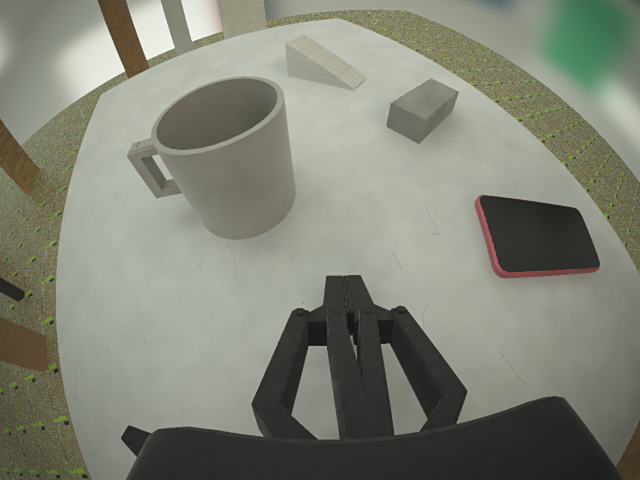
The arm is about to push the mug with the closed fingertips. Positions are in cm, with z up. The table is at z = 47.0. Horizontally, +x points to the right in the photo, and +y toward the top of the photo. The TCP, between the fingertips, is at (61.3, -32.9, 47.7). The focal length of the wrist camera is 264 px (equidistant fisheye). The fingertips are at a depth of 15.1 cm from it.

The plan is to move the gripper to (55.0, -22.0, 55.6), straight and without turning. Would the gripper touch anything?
Yes.

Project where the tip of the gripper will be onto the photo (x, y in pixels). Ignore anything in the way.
(238, 70)

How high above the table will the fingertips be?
8.6 cm

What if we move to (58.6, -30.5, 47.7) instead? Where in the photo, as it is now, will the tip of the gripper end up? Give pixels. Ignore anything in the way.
(298, 249)

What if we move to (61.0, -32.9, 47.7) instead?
(337, 285)

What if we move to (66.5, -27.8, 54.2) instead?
(444, 141)

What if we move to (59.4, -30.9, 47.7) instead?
(309, 255)

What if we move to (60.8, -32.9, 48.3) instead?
(334, 282)
